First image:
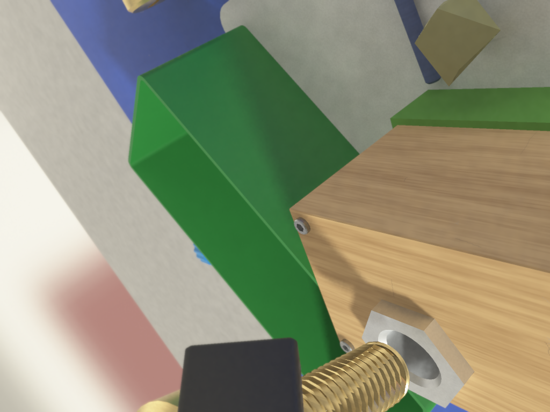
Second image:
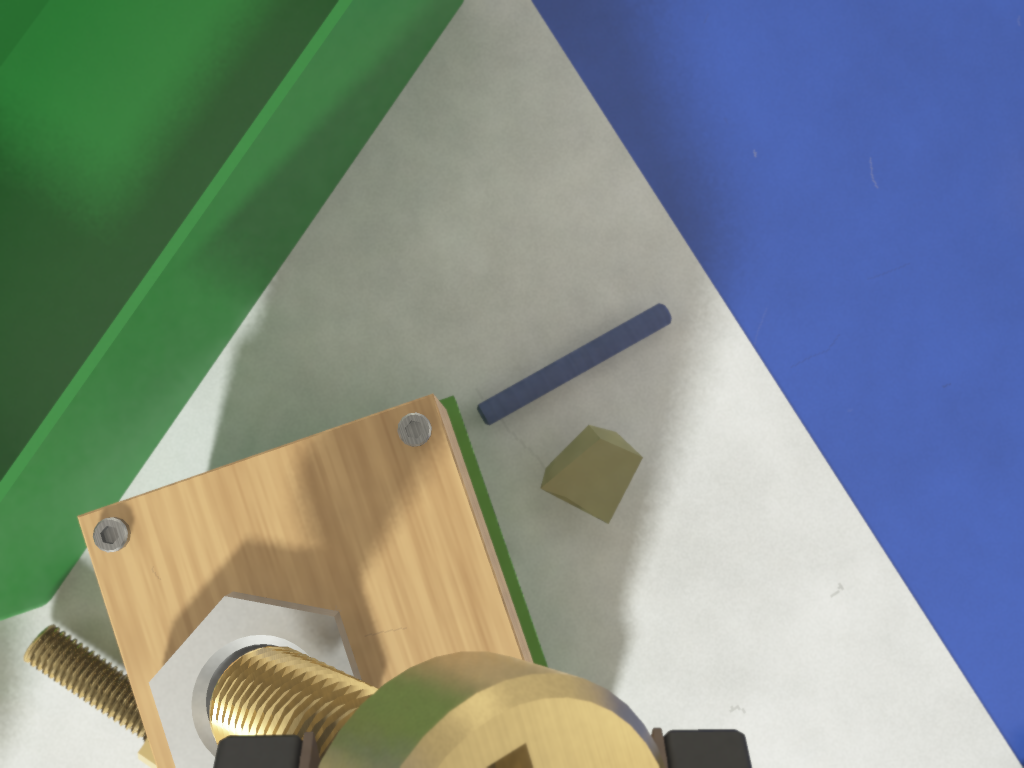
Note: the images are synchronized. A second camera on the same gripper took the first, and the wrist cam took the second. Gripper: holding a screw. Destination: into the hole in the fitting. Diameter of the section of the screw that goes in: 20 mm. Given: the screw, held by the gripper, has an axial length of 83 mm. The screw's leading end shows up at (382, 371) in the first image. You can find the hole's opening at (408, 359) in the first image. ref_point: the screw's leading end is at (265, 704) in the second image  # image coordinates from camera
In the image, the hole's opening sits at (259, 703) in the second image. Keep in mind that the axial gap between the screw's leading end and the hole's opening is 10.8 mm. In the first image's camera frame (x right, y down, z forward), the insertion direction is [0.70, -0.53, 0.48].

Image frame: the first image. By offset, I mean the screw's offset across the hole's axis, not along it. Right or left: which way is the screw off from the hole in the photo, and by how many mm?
Left, 3.5 mm
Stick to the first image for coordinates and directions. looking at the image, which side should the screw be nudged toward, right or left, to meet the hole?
right
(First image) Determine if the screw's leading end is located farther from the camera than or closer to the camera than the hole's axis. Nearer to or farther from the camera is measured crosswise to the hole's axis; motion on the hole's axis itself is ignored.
Closer
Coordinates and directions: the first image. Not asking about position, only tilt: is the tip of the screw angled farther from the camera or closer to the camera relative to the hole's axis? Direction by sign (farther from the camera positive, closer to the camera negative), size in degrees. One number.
29.7
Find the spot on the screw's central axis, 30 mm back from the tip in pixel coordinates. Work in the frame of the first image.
(326, 405)
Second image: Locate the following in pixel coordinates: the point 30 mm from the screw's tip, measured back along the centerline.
(333, 746)
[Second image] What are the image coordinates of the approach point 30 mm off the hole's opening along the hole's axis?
(212, 754)
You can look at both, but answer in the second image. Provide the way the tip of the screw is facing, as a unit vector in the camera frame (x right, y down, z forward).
[-0.54, 0.08, 0.84]
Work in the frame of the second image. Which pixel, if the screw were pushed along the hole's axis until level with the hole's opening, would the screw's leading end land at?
(279, 688)
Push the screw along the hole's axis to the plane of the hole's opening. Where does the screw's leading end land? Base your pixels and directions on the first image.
(402, 348)
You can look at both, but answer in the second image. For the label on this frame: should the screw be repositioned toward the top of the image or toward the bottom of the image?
Bottom
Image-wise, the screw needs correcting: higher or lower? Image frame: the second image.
Lower
